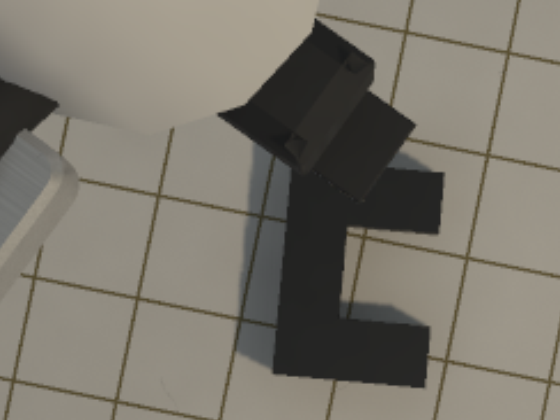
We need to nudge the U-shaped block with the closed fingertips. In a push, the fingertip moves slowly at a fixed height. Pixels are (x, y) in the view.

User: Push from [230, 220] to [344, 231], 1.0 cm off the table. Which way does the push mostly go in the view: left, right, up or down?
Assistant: right

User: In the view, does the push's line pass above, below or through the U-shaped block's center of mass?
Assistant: Above it

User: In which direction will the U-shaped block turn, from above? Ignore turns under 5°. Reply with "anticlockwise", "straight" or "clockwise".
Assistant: clockwise
